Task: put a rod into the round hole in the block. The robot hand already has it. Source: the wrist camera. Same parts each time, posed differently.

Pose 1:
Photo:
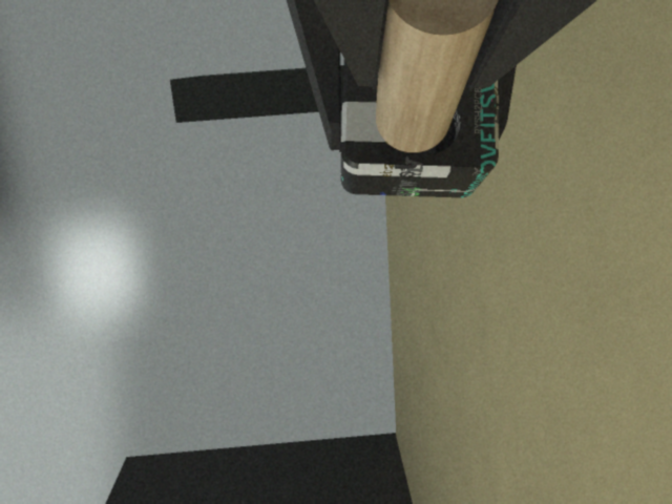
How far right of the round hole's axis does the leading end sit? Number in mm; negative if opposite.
-2.9
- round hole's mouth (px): (425, 121)

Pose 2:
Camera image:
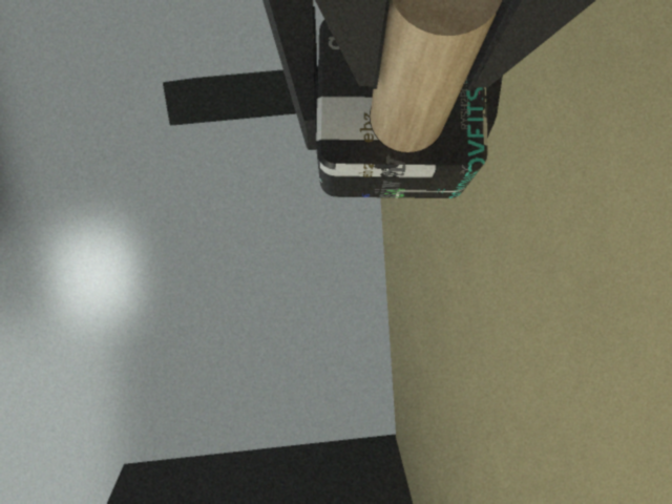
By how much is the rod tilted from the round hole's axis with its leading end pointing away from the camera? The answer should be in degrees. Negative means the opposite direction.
0
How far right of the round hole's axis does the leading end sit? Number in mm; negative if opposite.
0.0
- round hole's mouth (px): (407, 116)

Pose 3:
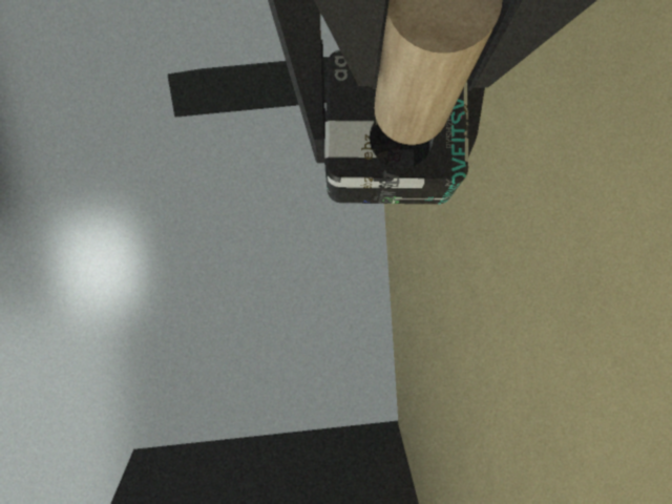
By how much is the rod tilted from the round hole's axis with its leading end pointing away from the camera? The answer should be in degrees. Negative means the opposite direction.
4
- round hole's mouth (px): (401, 137)

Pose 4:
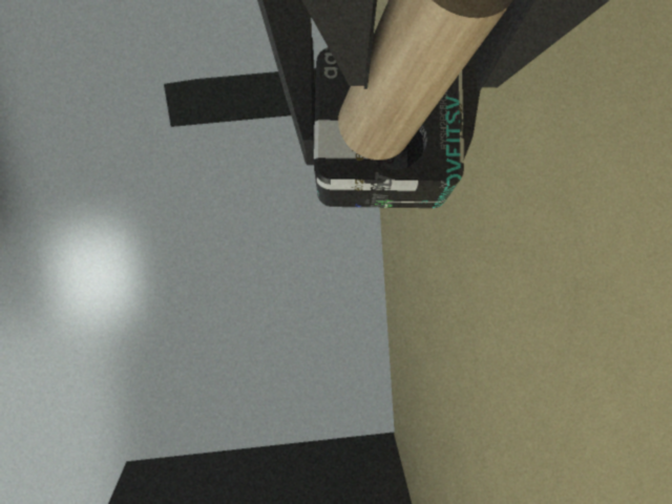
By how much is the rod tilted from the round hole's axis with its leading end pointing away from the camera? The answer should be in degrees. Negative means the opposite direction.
-8
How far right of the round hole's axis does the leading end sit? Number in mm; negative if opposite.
-4.7
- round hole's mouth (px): (393, 137)
